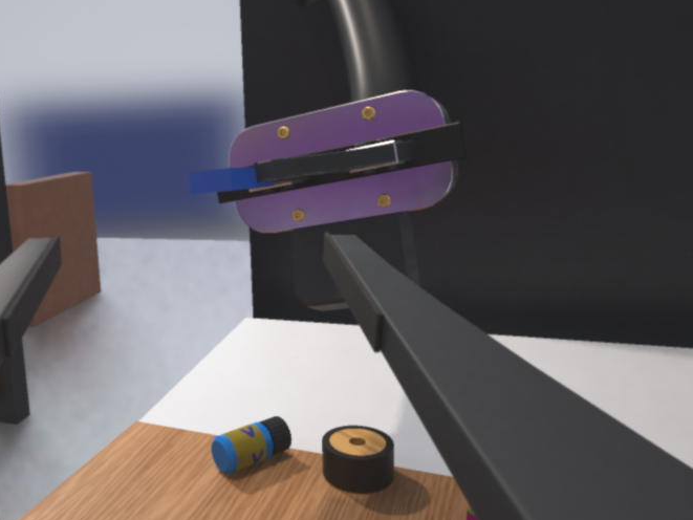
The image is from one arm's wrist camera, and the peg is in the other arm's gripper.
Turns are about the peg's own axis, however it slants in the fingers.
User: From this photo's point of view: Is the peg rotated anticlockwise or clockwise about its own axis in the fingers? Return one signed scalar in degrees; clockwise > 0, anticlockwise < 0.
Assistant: 6
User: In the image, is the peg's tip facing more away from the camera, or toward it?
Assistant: Toward
